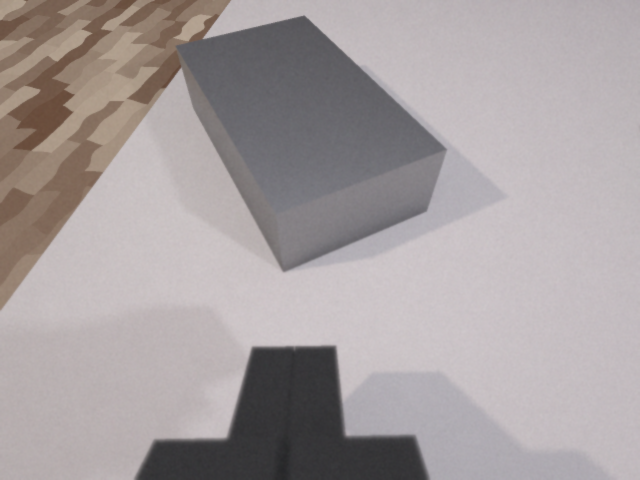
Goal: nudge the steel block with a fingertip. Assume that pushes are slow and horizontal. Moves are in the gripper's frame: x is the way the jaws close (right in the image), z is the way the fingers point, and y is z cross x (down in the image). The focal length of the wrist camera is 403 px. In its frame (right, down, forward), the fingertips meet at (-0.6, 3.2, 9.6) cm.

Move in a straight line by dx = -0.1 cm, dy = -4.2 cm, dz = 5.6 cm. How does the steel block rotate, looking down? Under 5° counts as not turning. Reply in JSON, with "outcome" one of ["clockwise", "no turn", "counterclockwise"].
{"outcome": "no turn"}

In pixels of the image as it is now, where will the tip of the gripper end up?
(296, 169)
